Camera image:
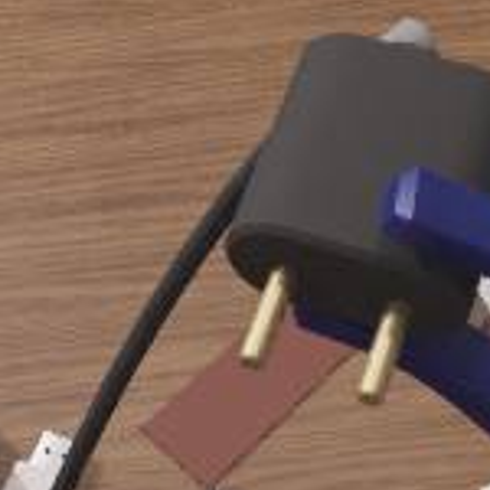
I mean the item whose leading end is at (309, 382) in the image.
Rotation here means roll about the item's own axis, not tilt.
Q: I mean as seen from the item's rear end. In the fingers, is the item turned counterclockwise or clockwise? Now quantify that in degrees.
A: Clockwise, 23°
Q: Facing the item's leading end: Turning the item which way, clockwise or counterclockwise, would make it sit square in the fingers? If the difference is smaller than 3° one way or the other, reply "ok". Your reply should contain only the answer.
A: Clockwise
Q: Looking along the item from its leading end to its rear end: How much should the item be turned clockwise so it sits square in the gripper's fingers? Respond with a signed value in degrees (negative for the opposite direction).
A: 23
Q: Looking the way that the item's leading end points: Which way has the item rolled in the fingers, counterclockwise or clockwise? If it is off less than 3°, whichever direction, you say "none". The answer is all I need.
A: Clockwise
